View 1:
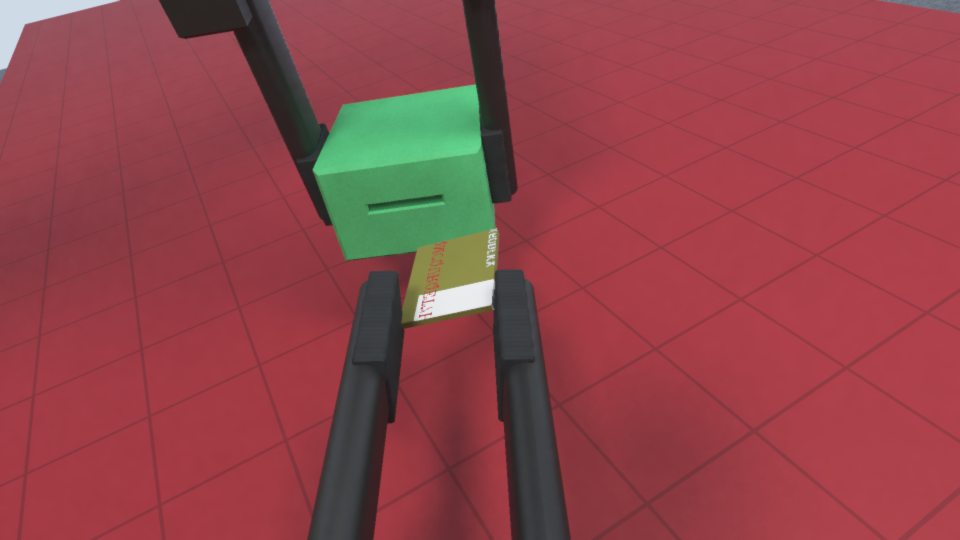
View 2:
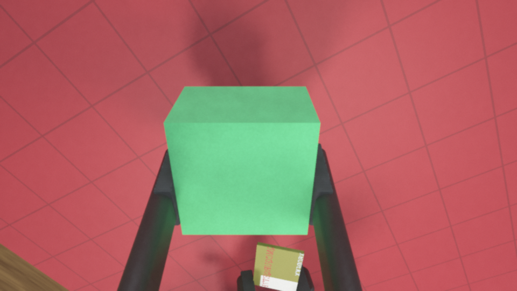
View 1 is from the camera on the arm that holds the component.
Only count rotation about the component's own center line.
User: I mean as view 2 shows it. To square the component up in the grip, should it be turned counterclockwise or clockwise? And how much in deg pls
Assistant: counterclockwise, 19.1°
